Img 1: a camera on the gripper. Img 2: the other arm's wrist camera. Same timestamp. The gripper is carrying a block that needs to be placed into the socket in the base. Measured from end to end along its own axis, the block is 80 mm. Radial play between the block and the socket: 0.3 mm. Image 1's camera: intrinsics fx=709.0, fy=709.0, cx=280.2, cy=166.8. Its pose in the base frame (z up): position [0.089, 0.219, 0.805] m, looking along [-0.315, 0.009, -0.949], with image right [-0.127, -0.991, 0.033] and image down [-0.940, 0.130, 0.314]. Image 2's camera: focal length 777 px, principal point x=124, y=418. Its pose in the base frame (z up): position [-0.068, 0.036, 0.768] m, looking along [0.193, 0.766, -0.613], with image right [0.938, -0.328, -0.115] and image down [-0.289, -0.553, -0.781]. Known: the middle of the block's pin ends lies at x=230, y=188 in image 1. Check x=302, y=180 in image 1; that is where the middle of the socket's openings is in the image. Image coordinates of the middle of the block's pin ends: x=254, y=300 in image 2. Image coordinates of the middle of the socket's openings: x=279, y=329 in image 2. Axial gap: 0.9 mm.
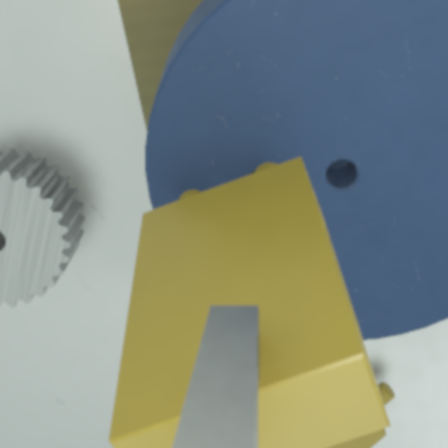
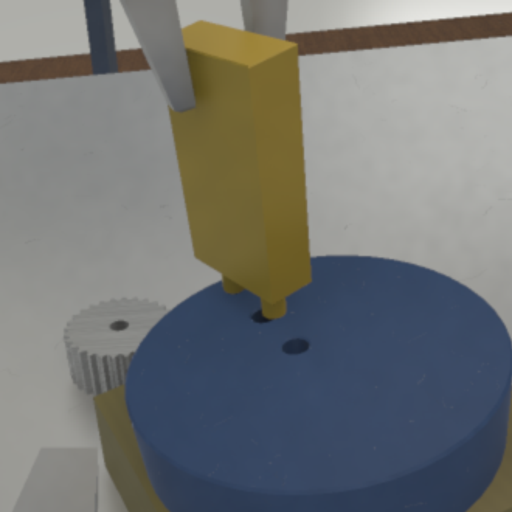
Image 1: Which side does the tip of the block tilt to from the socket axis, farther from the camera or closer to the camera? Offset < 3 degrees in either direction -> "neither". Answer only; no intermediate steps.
neither

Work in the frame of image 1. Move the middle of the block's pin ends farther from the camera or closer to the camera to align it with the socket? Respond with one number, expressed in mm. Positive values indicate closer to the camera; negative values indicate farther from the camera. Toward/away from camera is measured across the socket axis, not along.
0.5

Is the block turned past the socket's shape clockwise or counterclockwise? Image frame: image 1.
counterclockwise

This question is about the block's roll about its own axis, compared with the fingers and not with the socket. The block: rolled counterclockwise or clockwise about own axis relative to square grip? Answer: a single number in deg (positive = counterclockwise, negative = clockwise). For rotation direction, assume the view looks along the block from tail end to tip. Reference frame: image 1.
19

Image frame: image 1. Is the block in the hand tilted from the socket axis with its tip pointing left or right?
left

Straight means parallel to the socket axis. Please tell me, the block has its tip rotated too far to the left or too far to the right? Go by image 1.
Too far to the left.

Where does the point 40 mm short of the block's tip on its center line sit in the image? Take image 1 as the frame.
x=239, y=279

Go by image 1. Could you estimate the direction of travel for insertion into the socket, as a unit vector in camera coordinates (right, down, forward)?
[-0.05, -0.44, 0.90]

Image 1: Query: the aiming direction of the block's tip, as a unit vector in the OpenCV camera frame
[-0.10, -0.42, 0.90]

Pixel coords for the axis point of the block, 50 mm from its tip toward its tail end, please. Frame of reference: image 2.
x=236, y=154

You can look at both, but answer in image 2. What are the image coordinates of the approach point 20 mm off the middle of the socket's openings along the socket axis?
x=271, y=272

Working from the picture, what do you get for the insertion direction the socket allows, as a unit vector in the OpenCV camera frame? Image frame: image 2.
[0.24, 0.74, 0.63]

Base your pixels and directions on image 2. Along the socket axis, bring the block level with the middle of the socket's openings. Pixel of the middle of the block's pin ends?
x=254, y=302

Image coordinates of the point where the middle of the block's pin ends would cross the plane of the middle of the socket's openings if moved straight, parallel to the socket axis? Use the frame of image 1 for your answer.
x=231, y=186

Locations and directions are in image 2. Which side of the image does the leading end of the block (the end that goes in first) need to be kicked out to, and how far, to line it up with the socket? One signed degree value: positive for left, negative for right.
-2°

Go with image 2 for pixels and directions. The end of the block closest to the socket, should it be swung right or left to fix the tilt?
It should be swung right.
